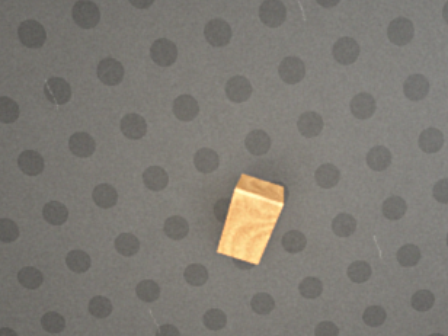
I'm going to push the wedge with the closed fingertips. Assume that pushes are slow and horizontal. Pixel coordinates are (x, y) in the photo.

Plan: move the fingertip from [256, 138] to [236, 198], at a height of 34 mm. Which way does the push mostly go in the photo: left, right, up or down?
down

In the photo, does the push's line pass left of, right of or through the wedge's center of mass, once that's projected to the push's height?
Left of it

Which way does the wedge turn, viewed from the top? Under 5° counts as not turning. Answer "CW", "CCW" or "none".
CCW
